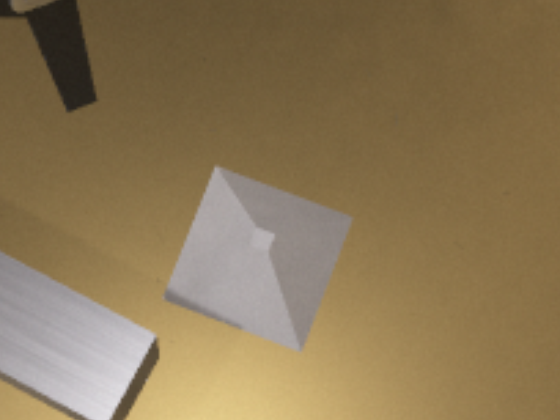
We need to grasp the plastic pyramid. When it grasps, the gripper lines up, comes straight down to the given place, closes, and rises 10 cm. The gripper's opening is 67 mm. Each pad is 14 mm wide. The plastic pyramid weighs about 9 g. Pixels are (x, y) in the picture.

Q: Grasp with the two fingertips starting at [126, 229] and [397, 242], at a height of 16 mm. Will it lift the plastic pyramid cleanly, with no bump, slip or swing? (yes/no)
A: no
